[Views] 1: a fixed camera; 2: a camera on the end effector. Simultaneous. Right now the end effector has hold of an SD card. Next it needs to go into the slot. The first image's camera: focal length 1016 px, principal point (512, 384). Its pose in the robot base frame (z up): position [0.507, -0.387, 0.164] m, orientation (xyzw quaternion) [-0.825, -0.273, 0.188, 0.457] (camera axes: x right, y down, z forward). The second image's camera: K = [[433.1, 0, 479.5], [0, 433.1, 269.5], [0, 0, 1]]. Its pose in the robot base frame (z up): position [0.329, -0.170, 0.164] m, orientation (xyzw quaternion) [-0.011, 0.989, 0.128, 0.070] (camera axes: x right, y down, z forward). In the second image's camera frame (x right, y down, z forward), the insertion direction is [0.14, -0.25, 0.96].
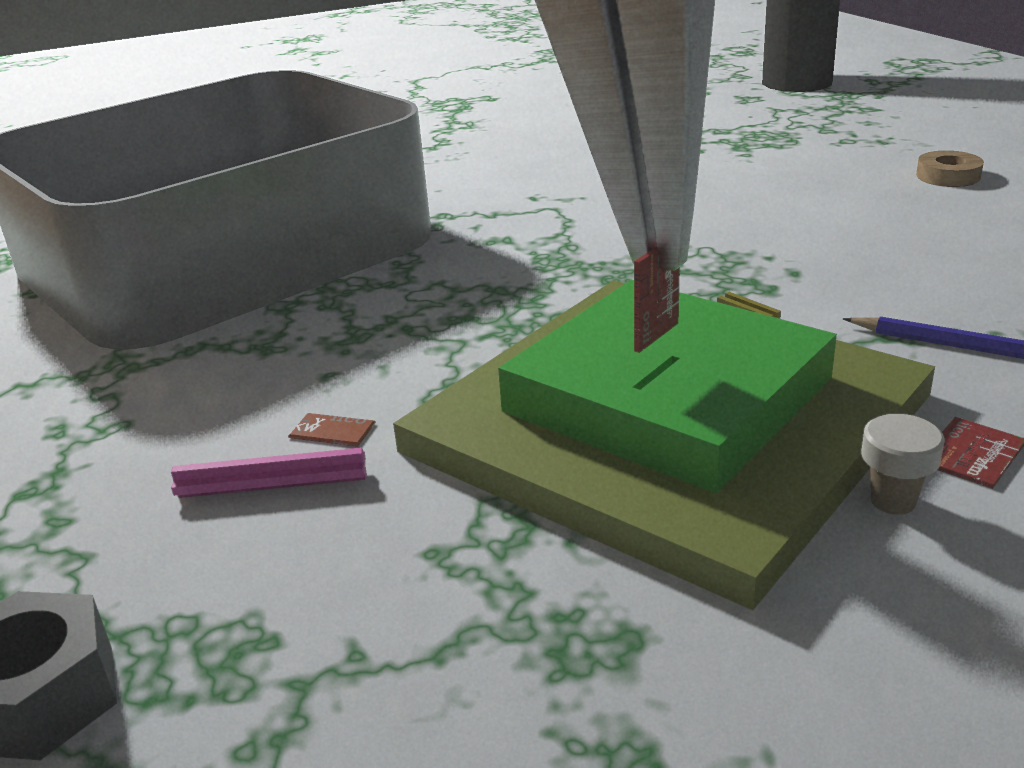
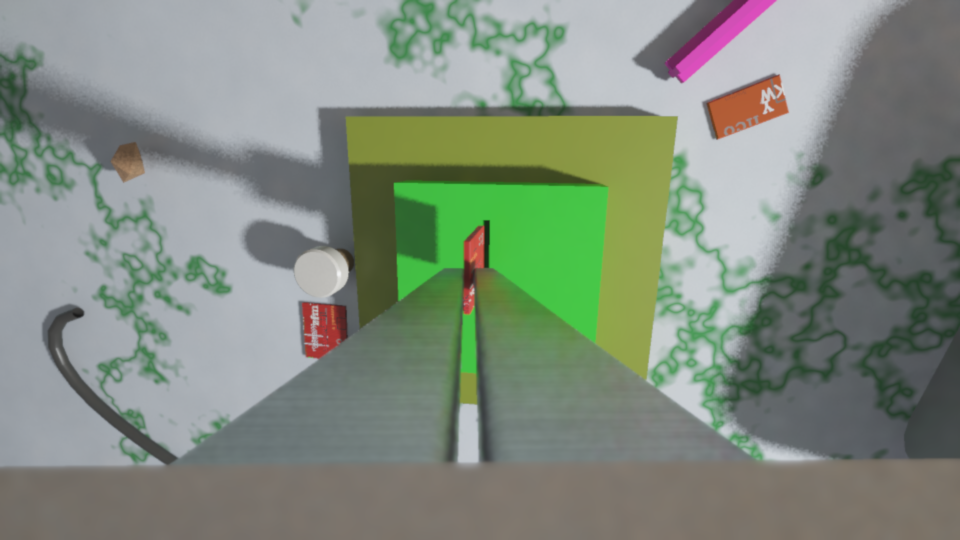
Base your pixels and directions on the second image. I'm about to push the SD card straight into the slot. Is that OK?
Yes. It's lined up and straight, so push it straight in.
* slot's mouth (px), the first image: (656, 372)
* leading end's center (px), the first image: (656, 337)
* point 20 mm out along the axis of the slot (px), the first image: (657, 319)
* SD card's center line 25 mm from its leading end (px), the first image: (657, 268)
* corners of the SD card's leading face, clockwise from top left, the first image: (634, 351), (673, 322), (678, 324), (639, 353)
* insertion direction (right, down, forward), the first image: [0.06, 0.86, 0.51]
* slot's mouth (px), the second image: (485, 250)
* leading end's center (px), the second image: (480, 256)
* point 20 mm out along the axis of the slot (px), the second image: (478, 261)
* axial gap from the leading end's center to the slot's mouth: 13.5 mm
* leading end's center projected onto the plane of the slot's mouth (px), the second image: (485, 249)
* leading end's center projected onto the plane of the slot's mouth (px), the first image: (656, 373)
